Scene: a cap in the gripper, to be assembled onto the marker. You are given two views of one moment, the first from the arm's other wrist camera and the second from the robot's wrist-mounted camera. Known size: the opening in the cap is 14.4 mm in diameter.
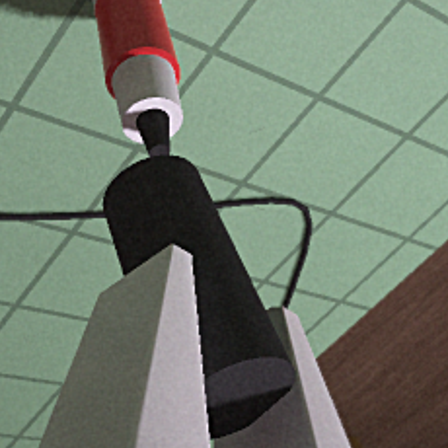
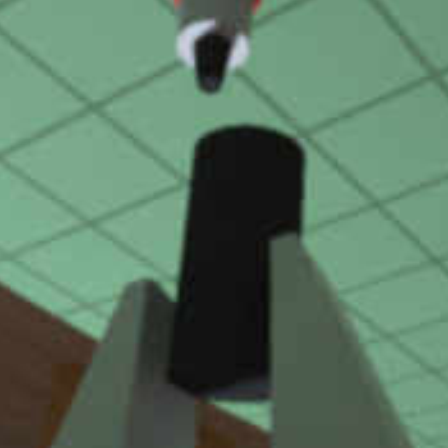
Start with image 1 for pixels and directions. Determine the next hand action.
Tilt the cap's back end 8.3 deg to the left, pivoting on its leading end. Move the cap 2.7 mm to the right and 6.6 mm away from the viewer. Then guide it straight on.
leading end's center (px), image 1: x=151, y=192
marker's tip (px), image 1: x=159, y=152
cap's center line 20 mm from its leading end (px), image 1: x=191, y=291
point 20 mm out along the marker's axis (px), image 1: x=178, y=237
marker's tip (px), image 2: x=209, y=85
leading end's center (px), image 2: x=249, y=153
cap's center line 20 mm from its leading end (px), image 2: x=239, y=275
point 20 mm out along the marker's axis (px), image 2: x=201, y=183
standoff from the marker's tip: 14.9 mm
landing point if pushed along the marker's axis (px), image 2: x=252, y=82
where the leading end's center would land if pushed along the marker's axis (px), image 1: x=140, y=131
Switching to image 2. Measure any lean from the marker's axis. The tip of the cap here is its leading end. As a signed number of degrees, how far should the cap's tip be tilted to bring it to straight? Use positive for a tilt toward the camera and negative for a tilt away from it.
-8.1°
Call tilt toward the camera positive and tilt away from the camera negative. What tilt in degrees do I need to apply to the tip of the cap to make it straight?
-8.1°
